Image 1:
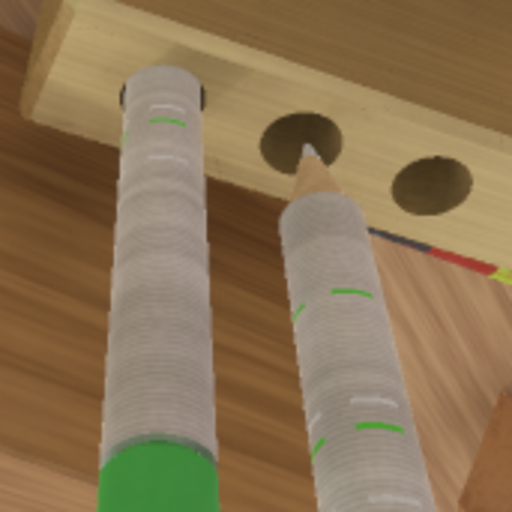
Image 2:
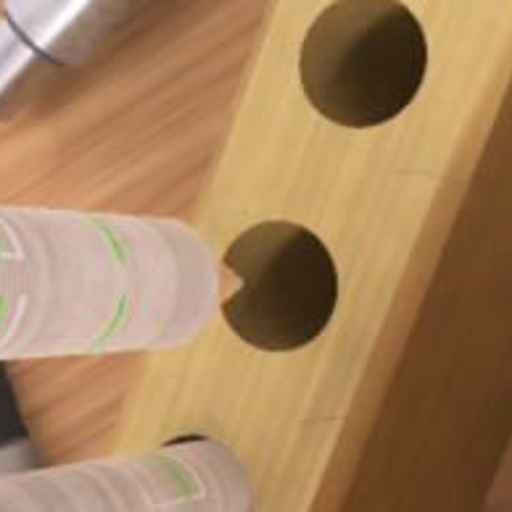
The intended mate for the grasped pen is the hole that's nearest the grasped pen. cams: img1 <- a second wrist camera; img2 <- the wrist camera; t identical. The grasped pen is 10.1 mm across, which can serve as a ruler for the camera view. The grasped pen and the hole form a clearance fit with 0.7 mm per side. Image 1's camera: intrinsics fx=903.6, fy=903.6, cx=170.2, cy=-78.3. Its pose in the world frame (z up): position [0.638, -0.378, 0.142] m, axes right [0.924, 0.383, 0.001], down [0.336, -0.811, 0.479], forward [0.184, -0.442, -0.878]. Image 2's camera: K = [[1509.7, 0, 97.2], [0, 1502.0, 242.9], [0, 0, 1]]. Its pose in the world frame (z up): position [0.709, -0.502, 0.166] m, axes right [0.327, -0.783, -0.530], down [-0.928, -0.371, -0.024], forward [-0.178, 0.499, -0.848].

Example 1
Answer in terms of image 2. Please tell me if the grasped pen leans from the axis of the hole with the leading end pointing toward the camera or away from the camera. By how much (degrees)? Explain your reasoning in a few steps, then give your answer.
If it were straight, the grasped pen would be seen about 27° from end-on
It's seen about 27° from end-on
Its back end leans 27 - 27 = 0°
Final answer: 0 degrees
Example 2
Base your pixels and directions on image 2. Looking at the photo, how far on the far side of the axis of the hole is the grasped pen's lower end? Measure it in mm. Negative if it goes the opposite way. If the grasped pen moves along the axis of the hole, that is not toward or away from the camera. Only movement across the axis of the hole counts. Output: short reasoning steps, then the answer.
Image 2: leading end at (237, 283), hole at (276, 286)
Image 1: leading end at (307, 146), hole at (301, 144)
Let g be the gap along the axis, d the offset away from image 2's camera, and s the offset downward in image 2
s ≈ -0.3 mm
In image 2 it looks 3.3 mm out along the axis: 0.43 g + 0.9 d = 3.3
In image 1 it looks 0.4 mm out along the axis: 0.68 g - 0.72 d - 0.15 s = 0.4
Solving: g = 2.9 mm, d = 2.3 mm
Final answer: 2.3
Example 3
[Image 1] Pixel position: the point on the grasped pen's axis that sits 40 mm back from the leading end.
(363, 442)
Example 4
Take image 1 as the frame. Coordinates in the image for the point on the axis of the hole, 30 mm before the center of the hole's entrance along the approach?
(336, 337)
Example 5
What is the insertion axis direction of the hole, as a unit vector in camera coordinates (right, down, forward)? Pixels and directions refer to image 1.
[0.00, -0.48, 0.88]
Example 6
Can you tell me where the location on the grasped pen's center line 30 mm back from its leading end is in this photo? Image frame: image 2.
(38, 282)
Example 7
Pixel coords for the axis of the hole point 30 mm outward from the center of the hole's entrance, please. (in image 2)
(89, 286)
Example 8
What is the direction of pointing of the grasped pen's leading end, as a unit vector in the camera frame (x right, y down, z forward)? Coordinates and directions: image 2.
[0.53, 0.02, 0.85]
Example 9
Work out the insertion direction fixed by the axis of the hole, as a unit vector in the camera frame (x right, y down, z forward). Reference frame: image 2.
[0.53, 0.02, 0.85]
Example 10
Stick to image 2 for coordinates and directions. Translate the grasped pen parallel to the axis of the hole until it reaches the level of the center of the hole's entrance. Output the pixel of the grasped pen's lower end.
(252, 283)
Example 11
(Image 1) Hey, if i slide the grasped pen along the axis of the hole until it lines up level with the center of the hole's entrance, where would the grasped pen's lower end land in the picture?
(304, 131)
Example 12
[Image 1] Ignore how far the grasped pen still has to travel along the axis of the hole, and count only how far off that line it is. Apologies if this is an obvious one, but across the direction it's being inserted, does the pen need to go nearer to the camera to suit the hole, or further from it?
further
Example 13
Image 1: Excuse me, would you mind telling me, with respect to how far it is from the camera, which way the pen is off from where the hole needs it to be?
Too near the camera
